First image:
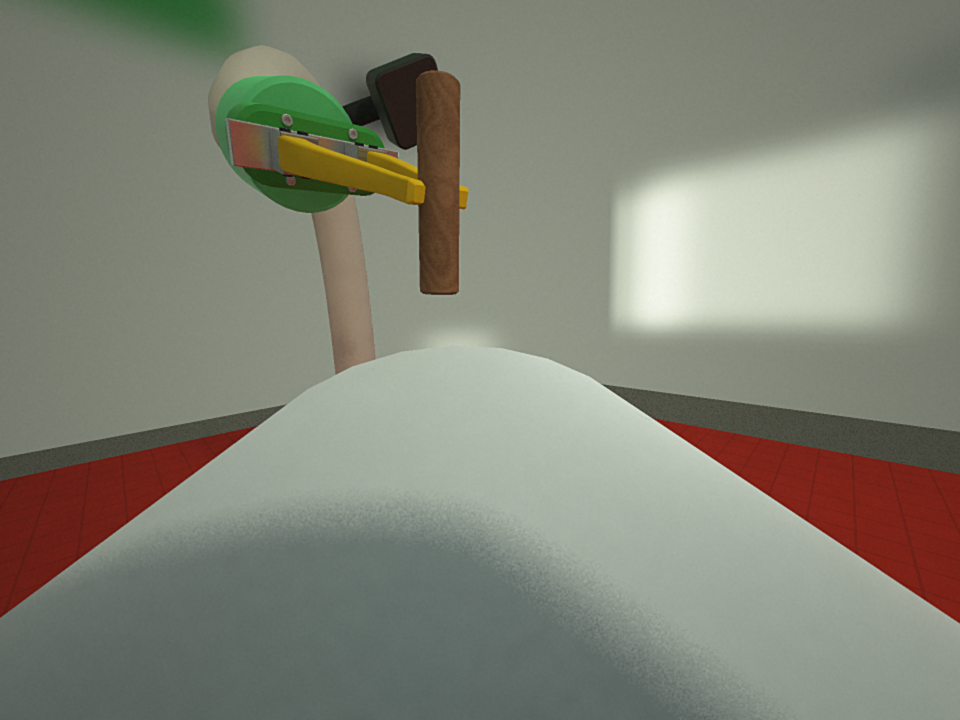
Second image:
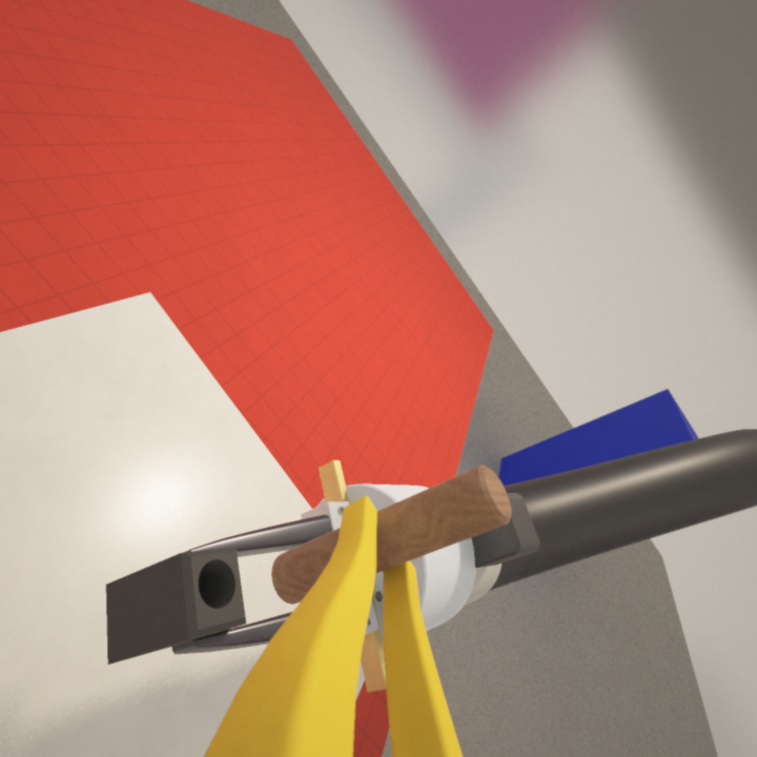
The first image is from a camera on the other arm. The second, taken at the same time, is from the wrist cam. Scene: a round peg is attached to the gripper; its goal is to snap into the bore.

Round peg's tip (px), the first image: (439, 293)
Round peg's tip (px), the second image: (287, 578)
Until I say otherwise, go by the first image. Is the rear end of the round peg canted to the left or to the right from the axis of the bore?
Right
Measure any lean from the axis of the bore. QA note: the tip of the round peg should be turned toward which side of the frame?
Right
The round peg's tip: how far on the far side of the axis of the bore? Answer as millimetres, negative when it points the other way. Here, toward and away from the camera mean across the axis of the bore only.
-2.0
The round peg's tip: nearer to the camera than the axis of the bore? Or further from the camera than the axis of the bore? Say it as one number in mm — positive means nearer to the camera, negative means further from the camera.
2.0
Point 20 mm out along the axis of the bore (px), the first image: (454, 312)
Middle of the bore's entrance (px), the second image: (217, 583)
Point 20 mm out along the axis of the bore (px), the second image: (261, 567)
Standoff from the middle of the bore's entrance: 27.6 mm
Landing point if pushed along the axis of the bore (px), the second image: (224, 600)
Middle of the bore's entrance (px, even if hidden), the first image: (455, 359)
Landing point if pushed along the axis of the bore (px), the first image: (442, 361)
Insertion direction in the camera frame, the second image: [-0.82, 0.42, 0.38]
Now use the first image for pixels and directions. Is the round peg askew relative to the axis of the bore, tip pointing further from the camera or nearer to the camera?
Nearer
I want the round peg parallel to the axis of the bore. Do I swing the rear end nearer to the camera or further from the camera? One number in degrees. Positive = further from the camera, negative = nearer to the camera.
-2
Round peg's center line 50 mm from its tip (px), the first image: (438, 151)
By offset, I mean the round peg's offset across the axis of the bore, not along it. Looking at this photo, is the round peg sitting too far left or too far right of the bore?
It's sitting too far left.
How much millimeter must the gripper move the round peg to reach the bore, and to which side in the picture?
5.5 mm to the right
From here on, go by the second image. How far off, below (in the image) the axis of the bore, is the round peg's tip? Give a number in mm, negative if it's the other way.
5.7
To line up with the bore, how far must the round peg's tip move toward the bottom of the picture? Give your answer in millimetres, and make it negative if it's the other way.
-5.7
